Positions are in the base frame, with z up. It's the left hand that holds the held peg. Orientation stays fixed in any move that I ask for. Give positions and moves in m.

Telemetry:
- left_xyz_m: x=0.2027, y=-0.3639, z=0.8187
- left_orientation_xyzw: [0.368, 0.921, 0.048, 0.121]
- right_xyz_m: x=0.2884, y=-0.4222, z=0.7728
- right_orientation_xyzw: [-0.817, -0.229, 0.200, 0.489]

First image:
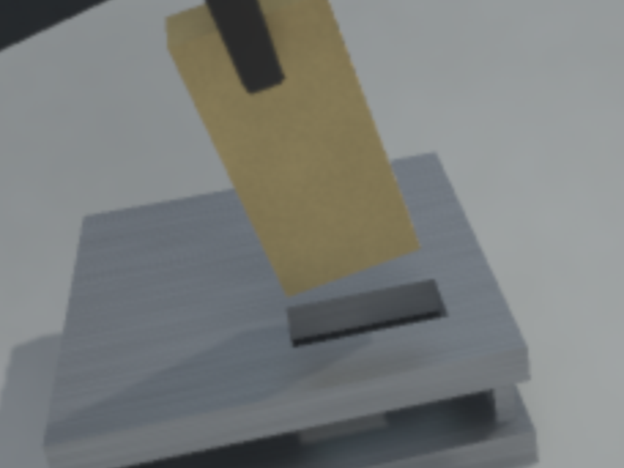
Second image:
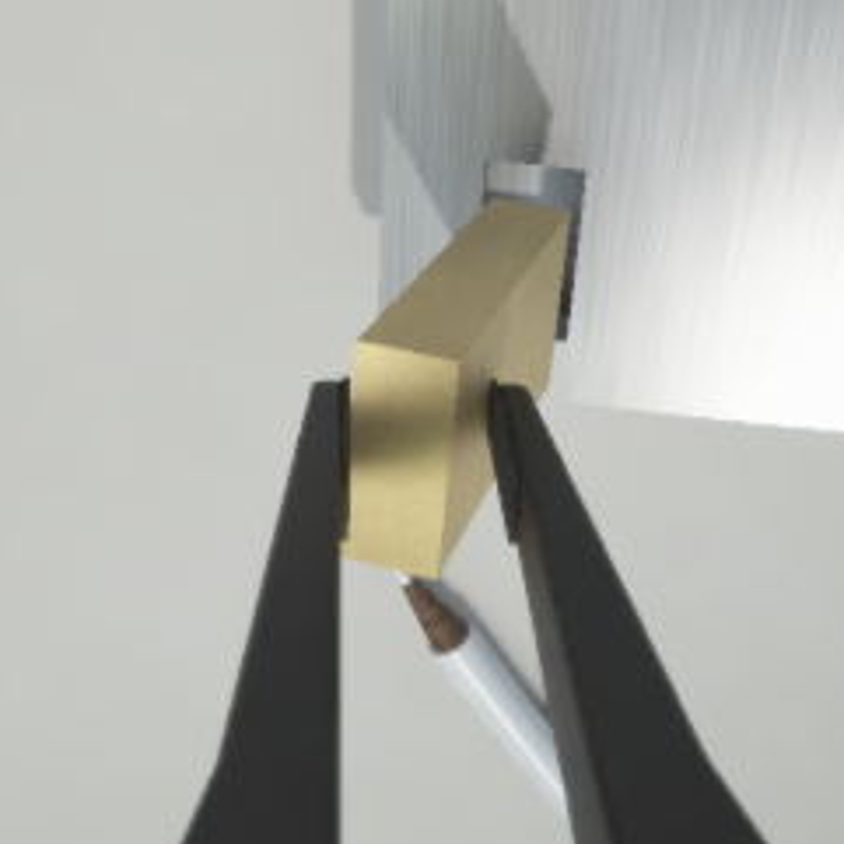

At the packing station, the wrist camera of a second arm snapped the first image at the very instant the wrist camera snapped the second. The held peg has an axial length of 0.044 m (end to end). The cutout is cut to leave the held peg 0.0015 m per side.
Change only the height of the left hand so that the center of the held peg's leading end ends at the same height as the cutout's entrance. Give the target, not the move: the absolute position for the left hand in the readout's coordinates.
x=0.2027, y=-0.3639, z=0.8084
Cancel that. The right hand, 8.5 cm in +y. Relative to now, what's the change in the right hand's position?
x=0.0000, y=0.0850, z=0.0000
